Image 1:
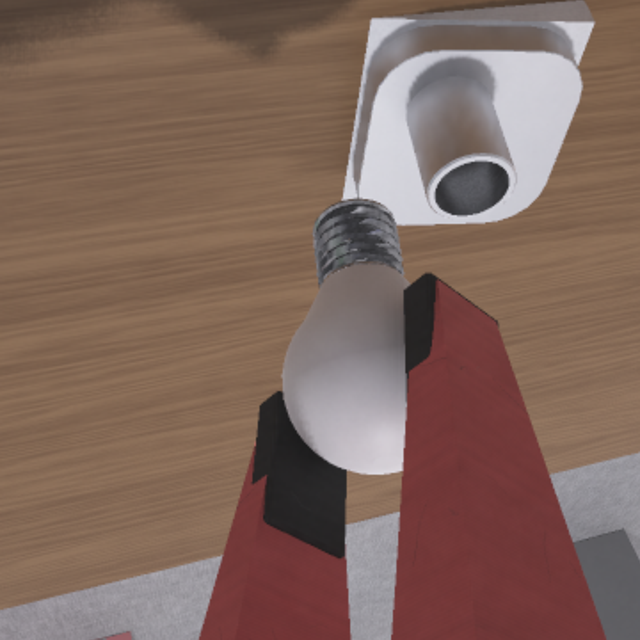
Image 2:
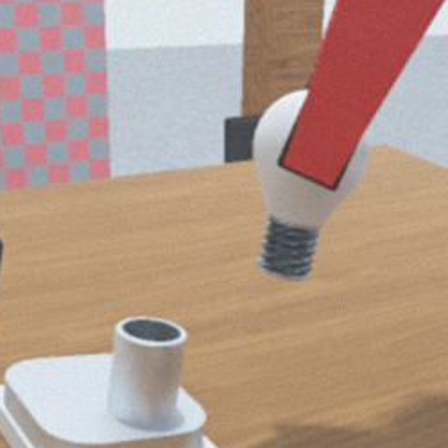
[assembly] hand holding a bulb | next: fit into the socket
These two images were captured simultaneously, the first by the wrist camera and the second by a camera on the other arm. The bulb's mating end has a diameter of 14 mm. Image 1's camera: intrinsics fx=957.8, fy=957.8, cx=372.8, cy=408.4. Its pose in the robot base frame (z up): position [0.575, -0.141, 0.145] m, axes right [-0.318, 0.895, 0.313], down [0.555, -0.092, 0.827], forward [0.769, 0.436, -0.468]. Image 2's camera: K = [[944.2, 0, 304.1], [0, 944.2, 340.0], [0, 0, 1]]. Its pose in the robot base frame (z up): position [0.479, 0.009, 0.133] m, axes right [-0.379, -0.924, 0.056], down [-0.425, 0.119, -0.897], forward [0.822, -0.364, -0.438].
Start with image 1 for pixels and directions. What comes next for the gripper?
Tilt the bulb's tail end 2.7 degrees to the right, pivoting on its leading end. Move the bulb 22 mm to the right and 20 mm further from the camera. Then push it straight in.
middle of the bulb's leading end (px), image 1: [354, 226]
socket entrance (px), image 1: [472, 189]
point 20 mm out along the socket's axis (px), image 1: [496, 270]
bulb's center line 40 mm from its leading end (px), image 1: [383, 435]
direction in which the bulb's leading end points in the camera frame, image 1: [-0.11, -0.85, 0.52]
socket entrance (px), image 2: [151, 330]
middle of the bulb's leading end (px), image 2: [282, 271]
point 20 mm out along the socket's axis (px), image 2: [162, 253]
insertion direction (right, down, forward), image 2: [-0.18, 0.92, 0.35]
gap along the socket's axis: 19 mm
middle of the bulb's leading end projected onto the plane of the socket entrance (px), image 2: [269, 342]
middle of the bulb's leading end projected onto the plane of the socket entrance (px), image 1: [337, 144]
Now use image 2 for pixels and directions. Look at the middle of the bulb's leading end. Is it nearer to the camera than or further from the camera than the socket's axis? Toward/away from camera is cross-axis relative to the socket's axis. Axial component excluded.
further
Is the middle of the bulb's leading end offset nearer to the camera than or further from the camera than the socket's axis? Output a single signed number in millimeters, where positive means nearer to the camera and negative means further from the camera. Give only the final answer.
-5
